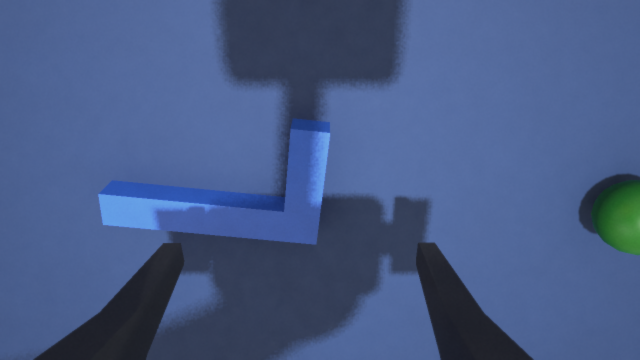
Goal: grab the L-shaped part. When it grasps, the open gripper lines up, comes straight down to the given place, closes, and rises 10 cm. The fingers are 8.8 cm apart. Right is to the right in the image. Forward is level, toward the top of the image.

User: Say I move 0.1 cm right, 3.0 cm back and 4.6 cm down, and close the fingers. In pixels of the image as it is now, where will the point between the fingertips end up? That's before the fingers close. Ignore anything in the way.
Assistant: (308, 245)

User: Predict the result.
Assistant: It slips out as the fingers close.

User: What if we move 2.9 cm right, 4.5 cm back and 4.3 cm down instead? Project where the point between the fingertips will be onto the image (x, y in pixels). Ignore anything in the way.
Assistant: (361, 272)

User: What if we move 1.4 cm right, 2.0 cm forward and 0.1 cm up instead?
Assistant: (336, 208)

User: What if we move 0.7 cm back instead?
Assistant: (299, 266)

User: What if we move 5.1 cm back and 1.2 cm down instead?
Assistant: (303, 327)
